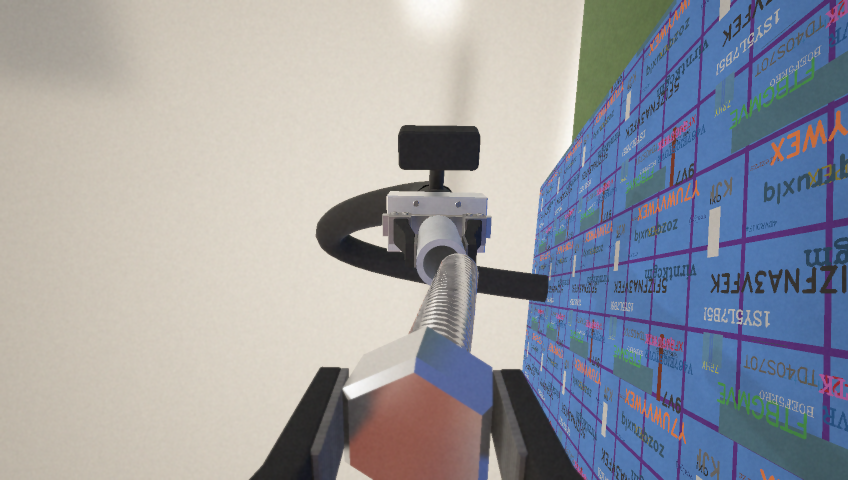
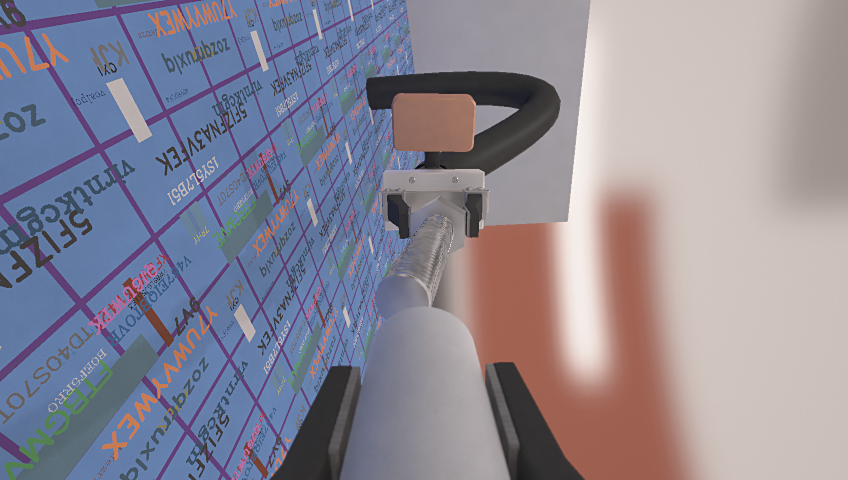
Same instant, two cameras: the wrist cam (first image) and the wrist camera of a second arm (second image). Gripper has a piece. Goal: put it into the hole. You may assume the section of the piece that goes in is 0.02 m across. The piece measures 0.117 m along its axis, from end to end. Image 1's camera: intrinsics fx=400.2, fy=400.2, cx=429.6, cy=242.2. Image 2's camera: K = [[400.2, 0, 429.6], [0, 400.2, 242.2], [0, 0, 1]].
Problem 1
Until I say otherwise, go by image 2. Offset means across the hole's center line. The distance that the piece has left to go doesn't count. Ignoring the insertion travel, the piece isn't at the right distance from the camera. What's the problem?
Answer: It's too close to the camera.
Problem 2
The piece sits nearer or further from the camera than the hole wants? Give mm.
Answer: Nearer, 4.0 mm.
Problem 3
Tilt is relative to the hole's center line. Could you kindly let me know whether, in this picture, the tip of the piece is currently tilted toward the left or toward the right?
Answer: The tip is tilted toward the left.
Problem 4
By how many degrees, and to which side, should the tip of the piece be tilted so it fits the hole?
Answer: 9.1° to the right
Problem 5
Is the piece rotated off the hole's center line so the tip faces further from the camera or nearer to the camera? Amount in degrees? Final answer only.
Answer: 1.3 deg further
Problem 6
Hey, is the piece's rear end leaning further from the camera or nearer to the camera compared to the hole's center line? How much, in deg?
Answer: 1.3 deg nearer
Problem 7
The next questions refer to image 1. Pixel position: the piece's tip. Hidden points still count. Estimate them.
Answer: [458, 272]
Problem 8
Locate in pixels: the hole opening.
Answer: [442, 264]
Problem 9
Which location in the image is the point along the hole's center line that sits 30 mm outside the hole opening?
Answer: [444, 282]
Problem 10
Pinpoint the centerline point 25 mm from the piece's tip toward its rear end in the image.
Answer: [453, 289]
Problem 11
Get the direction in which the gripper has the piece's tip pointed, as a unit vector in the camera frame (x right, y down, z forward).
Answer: [0.15, -0.23, 0.96]
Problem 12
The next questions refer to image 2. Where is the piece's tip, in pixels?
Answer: [402, 301]
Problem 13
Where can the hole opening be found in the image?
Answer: [422, 355]
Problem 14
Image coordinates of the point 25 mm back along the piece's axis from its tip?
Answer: [415, 275]
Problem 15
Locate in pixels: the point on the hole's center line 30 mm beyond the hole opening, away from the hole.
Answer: [422, 309]
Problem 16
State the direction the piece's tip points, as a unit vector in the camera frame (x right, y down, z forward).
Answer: [-0.13, 0.27, -0.95]
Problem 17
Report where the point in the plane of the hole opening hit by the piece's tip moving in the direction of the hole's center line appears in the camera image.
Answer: [398, 341]
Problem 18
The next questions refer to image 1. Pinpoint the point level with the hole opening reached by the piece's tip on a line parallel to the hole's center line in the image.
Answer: [454, 256]
